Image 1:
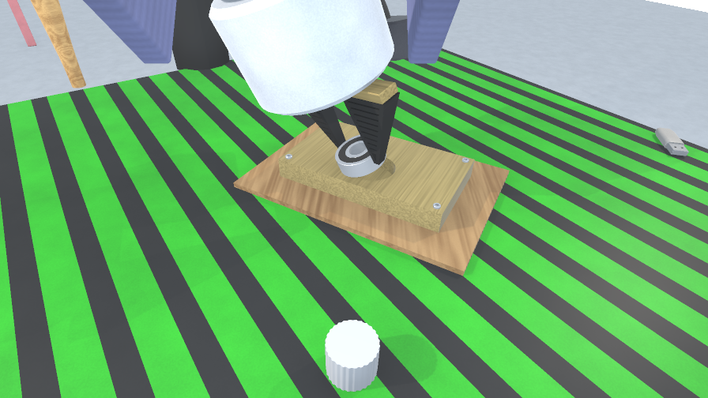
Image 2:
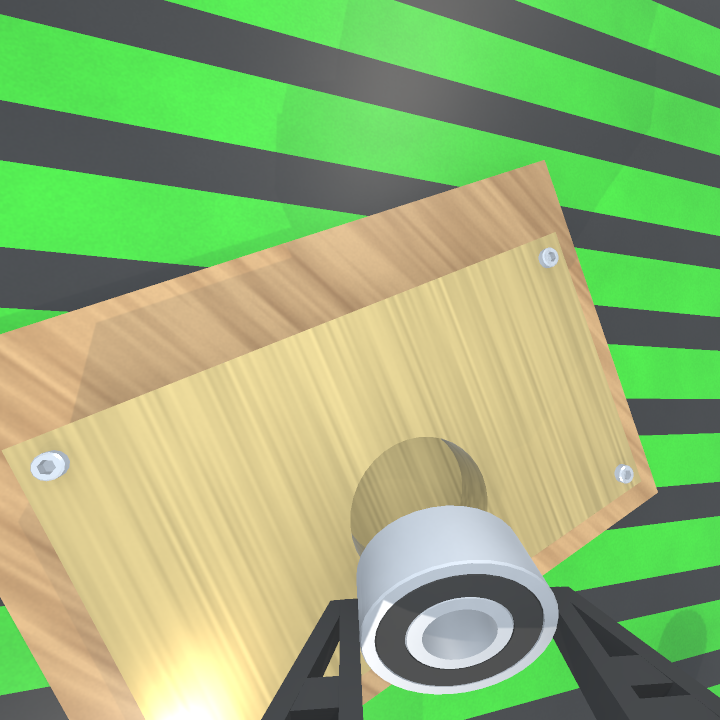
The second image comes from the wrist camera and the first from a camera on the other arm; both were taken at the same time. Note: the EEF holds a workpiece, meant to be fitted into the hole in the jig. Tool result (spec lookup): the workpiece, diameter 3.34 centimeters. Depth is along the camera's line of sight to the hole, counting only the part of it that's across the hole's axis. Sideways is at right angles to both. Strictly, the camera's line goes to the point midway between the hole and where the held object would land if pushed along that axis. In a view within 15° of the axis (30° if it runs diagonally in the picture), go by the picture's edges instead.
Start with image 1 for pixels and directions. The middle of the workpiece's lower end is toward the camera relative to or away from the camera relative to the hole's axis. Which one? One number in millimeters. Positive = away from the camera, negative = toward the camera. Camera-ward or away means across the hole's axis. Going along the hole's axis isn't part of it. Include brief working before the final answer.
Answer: Image 1: leading end at [363, 160], hole at [371, 166]
Image 2: leading end at [439, 571], hole at [422, 511]
Let g be the gap along the axis, d the offset away from image 1's camera, and s the offset to the right in image 1
s ≈ -6.3 mm
In image 1 it looks 3.8 mm out along the axis: 0.84 g + 0.55 d + 0.01 s = 3.8
In image 2 it looks 9.5 mm out along the axis: 0.58 g - 0.81 d - 0.09 s = 9.5
Solving: g = 8.0 mm, d = -5.3 mm
=> -5.3

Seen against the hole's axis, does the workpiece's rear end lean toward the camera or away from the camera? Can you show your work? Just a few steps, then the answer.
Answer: Leading end at [363, 160]
10 mm back along its center line: [358, 149]
If it were straight, that would be at [363, 148]
The difference has a component of 0.7 px toward the camera
At about 0.77 px/mm, that's 0.7 / 0.77 = 0.9 mm
Its rear end leans asin(0.9 / 10) = 5° that way, so its leading end points away from the camera
=> toward

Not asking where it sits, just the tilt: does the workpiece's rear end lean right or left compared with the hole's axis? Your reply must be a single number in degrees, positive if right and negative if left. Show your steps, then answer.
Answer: Leading end at [363, 160]
10 mm back along its center line: [358, 149]
If it were straight, that would be at [363, 148]
The difference has a component of 5.3 px left
At about 1.48 px/mm, that's 5.3 / 1.48 = 3.6 mm
Its rear end leans asin(3.6 / 10) = 21° that way, so its leading end points right
=> -21
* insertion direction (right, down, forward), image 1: [-0.02, 0.79, 0.61]
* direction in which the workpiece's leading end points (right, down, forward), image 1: [0.34, 0.70, 0.63]
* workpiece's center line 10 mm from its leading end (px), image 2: [458, 630]
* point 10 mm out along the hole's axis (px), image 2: [445, 536]
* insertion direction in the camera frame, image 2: [-0.23, 0.01, 0.97]
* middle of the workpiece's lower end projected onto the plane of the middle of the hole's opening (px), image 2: [421, 547]
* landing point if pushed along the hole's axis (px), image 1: [362, 170]

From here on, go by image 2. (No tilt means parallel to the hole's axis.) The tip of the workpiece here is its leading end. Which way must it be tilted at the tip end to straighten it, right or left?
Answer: left

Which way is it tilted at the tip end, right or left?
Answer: right

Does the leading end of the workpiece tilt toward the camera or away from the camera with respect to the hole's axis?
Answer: toward

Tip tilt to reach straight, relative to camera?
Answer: 9° away from the camera.
